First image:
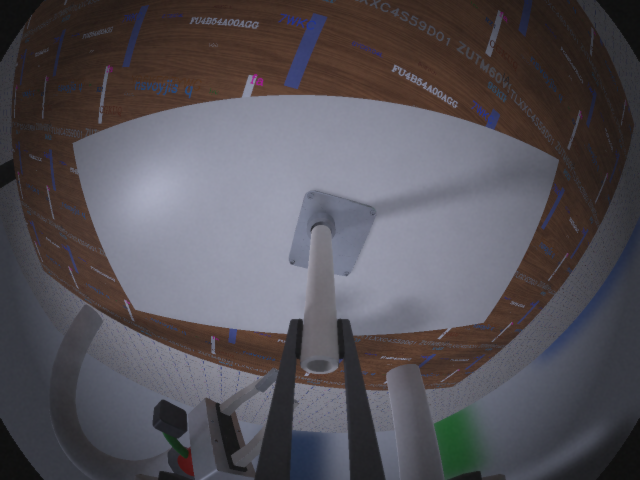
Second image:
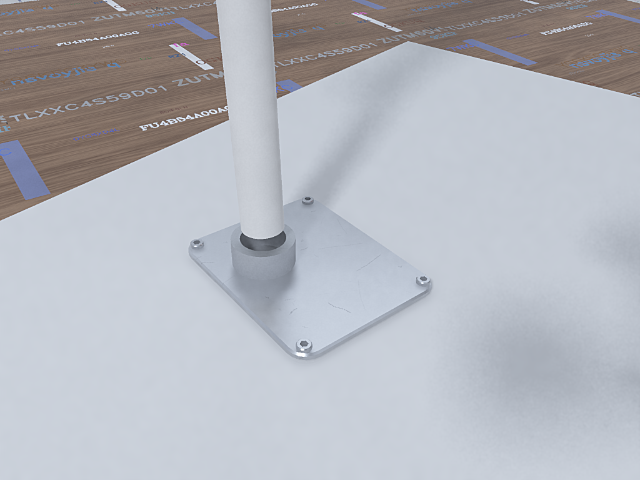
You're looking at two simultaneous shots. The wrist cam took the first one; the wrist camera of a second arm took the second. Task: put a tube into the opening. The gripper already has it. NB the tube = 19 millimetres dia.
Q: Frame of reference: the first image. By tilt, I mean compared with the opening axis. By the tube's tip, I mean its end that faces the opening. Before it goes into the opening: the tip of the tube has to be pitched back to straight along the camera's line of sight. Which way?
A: Toward the lens
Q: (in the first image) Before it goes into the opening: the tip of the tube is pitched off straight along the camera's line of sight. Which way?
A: Away from the lens
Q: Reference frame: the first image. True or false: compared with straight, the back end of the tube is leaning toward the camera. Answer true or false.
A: true
